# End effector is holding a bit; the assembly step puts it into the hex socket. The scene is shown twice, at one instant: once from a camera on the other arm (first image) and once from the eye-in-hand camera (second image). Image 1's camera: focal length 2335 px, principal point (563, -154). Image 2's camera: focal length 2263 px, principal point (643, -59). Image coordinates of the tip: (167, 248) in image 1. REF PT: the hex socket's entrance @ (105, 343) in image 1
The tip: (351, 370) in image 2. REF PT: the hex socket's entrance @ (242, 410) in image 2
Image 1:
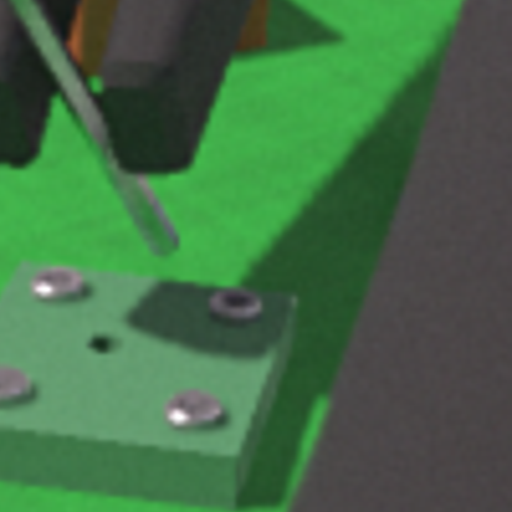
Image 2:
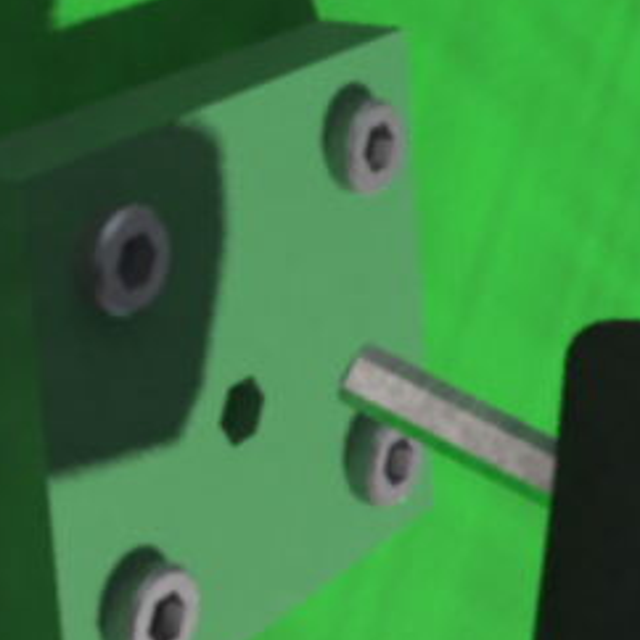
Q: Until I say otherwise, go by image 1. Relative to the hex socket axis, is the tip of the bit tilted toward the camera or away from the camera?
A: away
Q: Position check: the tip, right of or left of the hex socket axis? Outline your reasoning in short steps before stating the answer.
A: Tip at (167, 248), hex socket at (105, 343)
Gap along the axis ≈ 9.8 mm
Pushed straight in, it lands at (163, 333)
Its miss has a component of 57.6 px right
Scale that way ≈ 9.93 px/mm
Offset = 57.6 / 9.93 = 5.8 mm
Answer: right
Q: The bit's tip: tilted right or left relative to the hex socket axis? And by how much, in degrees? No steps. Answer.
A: right, 27°
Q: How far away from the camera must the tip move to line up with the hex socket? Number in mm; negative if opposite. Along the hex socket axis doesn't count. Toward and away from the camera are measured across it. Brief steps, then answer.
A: Image 1: tip at (167, 248), hex socket at (105, 343)
Image 2: tip at (351, 370), hex socket at (242, 410)
Let g be the gap along the axis, d the offset away from image 1's camera, and s the offset to the right in image 1
s ≈ 5.8 mm
In image 1 it looks 9.5 mm out along the axis: 0.86 g + 0.51 d - 0.01 s = 9.5
In image 2 it looks 4.7 mm out along the axis: 0.8 g - 0.45 d - 0.39 s = 4.7
Solving: g = 9.9 mm, d = 2.1 mm
Answer: -2.1
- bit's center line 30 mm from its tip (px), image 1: (33, 19)
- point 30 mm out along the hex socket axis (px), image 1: (116, 73)
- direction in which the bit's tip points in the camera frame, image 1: [0.35, 0.81, 0.47]
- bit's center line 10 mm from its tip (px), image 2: (531, 463)
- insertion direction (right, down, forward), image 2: [-0.88, -0.07, 0.47]
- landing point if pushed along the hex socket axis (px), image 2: (194, 340)
